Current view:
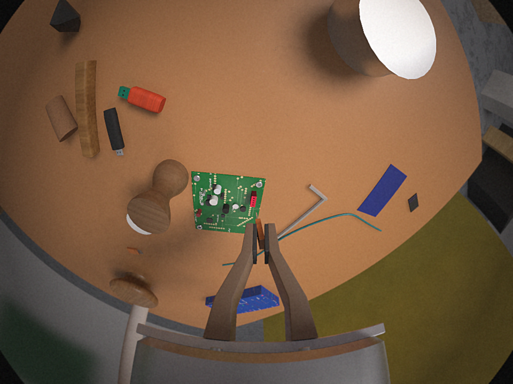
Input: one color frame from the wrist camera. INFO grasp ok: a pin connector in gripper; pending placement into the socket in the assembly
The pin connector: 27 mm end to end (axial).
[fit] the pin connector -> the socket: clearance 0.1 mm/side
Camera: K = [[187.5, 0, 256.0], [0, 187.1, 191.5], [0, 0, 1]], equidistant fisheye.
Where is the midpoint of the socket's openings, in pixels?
(253, 201)
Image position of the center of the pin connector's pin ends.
(256, 216)
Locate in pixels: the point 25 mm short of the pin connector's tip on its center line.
(261, 242)
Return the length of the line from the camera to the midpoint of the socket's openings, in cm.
16.9 cm
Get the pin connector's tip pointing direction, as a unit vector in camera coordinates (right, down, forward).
[-0.14, -0.60, 0.79]
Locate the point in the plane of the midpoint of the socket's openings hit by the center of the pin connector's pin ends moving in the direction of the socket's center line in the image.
(255, 193)
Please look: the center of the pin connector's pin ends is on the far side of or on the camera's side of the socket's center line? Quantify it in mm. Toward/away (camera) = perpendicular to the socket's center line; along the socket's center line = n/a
camera's side, 8.8 mm
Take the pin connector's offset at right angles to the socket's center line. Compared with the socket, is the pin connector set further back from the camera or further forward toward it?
Further forward
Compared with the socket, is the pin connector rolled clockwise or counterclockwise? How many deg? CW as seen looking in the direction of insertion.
Unclear from this view: probably between 10° clockwise and 23° counterclockwise. A closer look or another angle would help.
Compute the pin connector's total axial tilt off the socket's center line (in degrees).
6°
